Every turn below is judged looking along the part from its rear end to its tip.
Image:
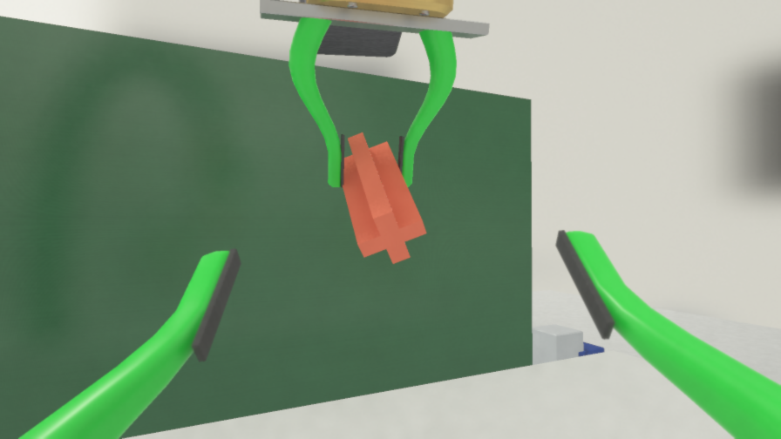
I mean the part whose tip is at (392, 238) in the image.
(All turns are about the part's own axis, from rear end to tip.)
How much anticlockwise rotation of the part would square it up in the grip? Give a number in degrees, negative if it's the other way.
26

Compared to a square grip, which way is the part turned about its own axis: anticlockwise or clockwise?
clockwise

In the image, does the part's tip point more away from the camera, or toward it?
toward
